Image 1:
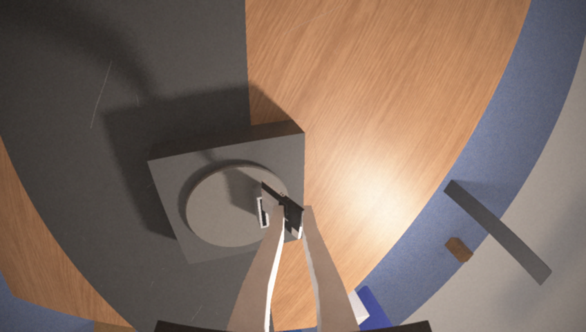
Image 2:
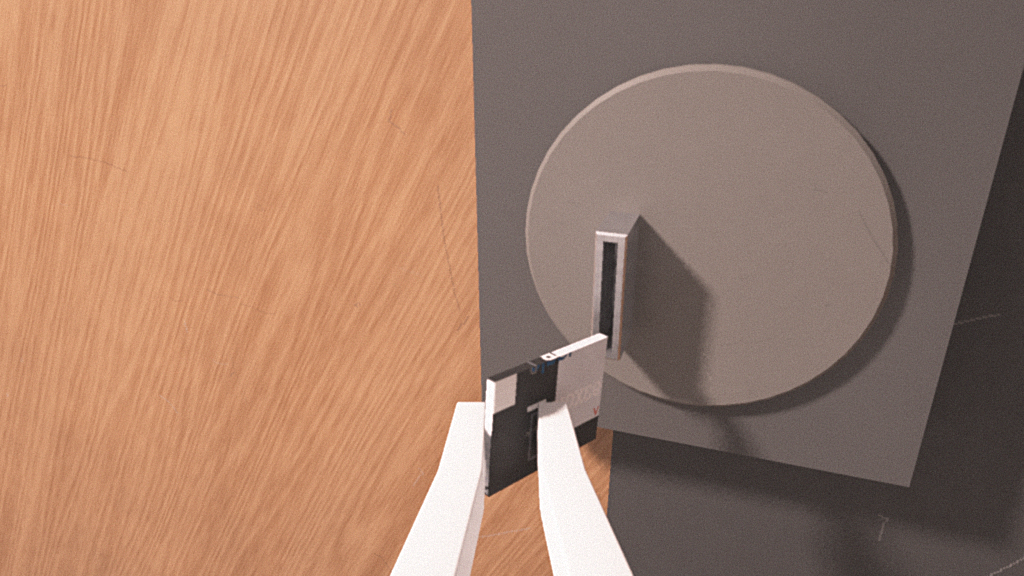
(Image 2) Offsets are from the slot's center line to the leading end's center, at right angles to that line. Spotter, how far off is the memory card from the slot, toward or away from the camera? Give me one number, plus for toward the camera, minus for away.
-18 mm
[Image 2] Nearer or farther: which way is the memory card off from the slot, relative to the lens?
Farther
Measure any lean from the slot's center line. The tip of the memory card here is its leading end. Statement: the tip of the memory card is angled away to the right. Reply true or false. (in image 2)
true
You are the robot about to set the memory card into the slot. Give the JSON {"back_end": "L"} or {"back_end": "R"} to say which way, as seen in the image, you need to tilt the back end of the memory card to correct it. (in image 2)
{"back_end": "R"}
